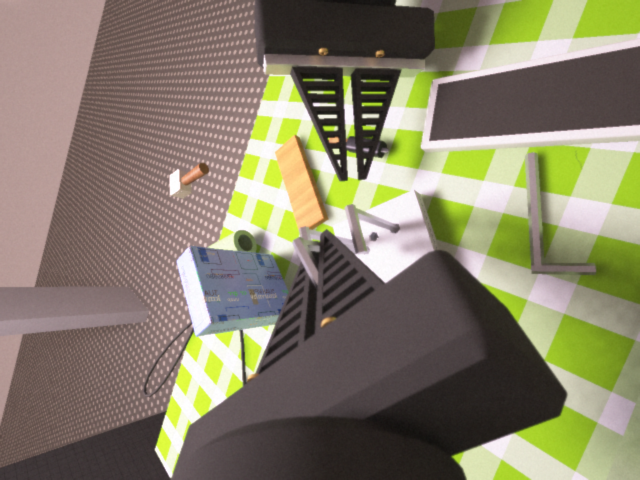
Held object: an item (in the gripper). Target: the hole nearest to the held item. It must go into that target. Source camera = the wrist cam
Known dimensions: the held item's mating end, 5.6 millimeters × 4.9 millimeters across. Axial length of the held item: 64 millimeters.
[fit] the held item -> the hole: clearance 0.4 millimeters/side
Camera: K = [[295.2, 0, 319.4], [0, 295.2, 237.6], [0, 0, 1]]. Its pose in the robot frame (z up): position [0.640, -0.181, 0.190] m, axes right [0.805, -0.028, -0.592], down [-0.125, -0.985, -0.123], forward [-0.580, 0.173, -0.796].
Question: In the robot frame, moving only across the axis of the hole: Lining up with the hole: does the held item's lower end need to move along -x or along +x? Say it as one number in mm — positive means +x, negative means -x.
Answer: -2.7
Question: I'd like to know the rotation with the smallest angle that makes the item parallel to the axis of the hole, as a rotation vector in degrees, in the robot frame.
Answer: [-3, 1, 0]
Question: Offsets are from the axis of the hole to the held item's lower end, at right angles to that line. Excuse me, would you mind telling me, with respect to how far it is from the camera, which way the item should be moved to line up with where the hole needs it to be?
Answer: Farther from the camera
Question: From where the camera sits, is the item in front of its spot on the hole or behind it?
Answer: in front
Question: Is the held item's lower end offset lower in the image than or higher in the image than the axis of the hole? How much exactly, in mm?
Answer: 9.9 mm lower
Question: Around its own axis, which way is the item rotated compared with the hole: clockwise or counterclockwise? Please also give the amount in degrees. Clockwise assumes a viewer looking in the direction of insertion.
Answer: Hard to tell from this view: probably between 9° clockwise and 22° counterclockwise. A closer look or another angle would help.
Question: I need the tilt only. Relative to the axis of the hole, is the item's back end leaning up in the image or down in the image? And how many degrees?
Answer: 3° down
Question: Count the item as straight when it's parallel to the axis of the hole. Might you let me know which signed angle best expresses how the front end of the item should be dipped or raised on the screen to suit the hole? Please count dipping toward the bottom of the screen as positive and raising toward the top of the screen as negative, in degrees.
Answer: +3°
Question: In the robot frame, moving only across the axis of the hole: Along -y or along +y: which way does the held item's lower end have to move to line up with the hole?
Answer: +y
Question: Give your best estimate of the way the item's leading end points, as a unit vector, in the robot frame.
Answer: [0.02, 0.05, -1.00]
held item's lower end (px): x=366, y=250
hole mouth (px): x=373, y=236
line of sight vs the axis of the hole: 27°
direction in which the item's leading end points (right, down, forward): [0.61, 0.07, 0.79]
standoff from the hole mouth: 16.5 mm
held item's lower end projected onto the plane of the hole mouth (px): x=378, y=252
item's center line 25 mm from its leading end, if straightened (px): x=345, y=246
